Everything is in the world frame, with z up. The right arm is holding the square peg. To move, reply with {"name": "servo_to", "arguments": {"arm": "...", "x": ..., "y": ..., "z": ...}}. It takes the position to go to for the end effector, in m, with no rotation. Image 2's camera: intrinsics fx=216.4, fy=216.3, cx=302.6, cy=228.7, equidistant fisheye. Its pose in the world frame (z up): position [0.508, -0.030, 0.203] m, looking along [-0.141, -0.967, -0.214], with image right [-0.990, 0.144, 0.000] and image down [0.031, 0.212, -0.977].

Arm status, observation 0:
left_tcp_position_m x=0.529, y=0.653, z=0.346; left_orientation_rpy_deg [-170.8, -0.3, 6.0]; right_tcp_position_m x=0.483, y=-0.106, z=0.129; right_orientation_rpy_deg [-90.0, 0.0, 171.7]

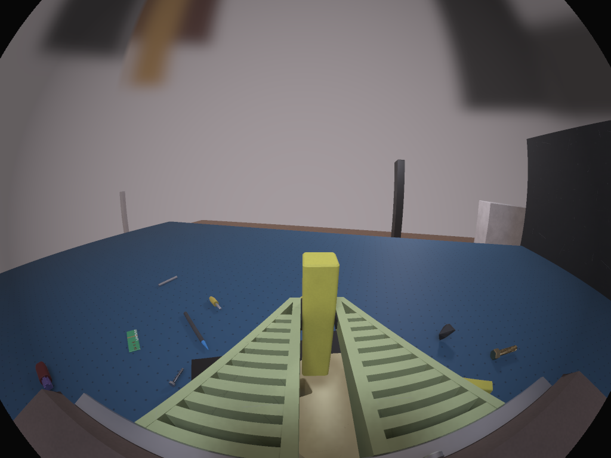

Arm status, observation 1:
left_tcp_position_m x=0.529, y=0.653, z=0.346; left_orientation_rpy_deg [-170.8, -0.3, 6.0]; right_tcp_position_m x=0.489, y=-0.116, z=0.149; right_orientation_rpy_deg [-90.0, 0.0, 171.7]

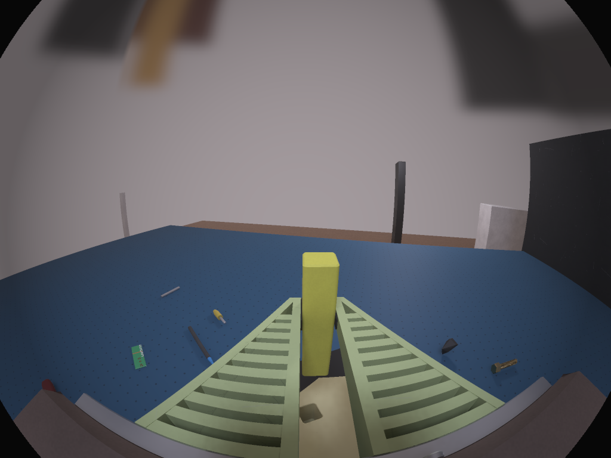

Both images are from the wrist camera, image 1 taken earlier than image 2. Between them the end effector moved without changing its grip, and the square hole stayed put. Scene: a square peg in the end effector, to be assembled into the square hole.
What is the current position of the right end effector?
x=0.489, y=-0.116, z=0.149

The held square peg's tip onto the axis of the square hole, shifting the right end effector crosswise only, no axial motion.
{"name": "servo_to", "arguments": {"arm": "right", "x": 0.491, "y": -0.115, "z": 0.149}}

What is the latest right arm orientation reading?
[-90.0, 0.0, 171.7]

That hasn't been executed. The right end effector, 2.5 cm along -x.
{"name": "servo_to", "arguments": {"arm": "right", "x": 0.464, "y": -0.116, "z": 0.149}}
